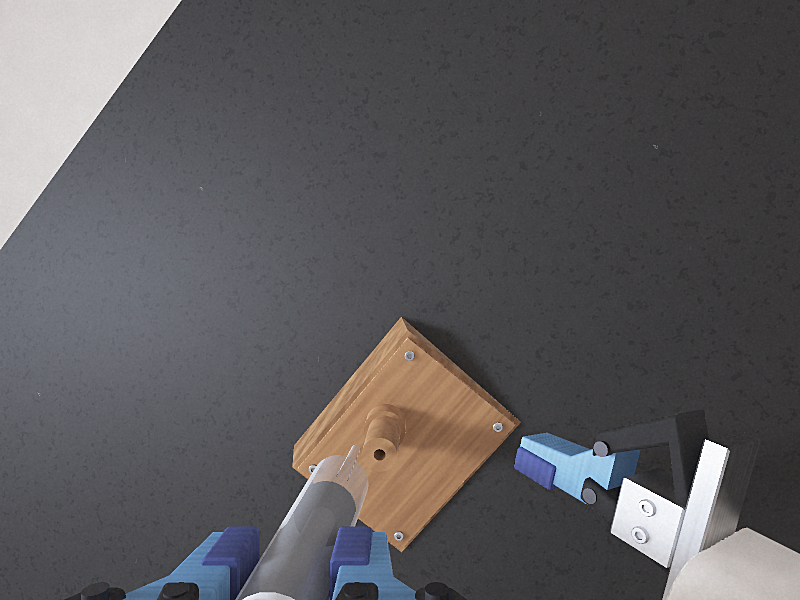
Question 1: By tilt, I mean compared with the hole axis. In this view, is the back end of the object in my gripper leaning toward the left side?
Yes
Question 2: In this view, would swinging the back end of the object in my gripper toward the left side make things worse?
Yes
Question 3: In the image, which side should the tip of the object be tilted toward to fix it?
Left
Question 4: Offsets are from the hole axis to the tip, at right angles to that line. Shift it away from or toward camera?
Away
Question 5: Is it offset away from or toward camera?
Toward
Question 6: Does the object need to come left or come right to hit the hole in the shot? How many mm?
Right, 9.1 mm
